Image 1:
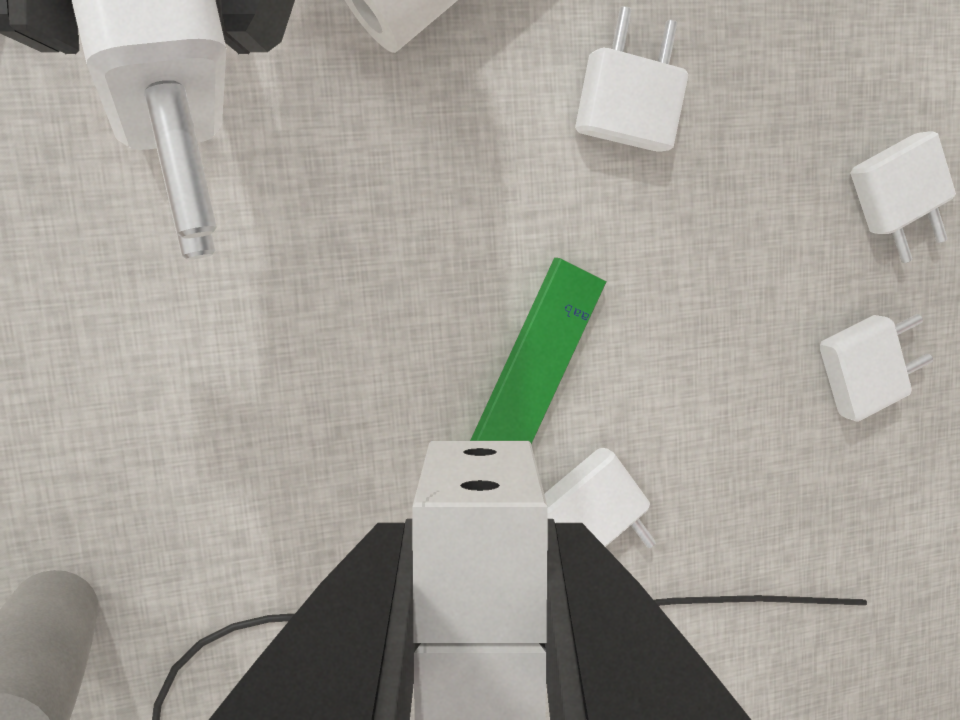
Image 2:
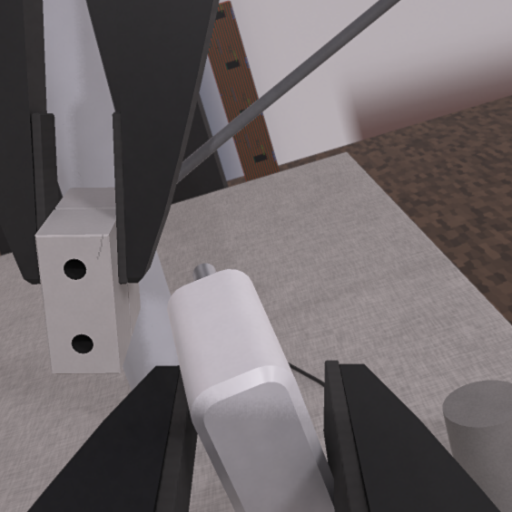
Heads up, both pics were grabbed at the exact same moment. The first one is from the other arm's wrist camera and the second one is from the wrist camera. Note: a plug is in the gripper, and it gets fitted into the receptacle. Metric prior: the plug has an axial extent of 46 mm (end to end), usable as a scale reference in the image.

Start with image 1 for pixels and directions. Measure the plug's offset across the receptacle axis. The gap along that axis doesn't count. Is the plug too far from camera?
No
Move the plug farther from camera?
Yes
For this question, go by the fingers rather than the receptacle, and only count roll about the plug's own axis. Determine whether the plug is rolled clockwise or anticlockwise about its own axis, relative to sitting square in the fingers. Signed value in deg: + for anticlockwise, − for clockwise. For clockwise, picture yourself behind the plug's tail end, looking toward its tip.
18
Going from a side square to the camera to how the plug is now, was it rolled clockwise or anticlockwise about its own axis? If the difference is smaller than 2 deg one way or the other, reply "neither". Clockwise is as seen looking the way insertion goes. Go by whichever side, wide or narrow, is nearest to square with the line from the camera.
neither
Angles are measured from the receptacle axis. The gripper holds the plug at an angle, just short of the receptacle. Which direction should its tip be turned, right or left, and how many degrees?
Left, 11 degrees
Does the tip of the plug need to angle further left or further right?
Further left
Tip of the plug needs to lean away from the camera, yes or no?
Yes
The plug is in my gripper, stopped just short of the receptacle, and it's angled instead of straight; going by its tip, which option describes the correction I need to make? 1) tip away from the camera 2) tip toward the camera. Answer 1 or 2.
1
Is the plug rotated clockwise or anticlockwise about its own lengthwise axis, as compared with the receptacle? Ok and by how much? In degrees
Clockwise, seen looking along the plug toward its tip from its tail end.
anticlockwise, 18 deg
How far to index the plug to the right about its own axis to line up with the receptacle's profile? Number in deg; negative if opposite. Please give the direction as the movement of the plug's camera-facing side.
-18
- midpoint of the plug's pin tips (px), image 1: (198, 246)
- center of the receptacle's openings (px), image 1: (479, 467)
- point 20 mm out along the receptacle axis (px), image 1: (479, 327)
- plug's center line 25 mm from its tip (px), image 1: (152, 43)
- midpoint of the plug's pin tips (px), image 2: (221, 314)
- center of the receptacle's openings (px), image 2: (78, 307)
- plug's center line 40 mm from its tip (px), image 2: (270, 457)
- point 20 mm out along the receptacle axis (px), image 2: (58, 350)
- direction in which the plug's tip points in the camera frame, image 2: [-0.20, -0.40, 0.89]
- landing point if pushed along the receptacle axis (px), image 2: (226, 251)
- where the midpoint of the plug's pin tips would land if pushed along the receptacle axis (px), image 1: (208, 493)
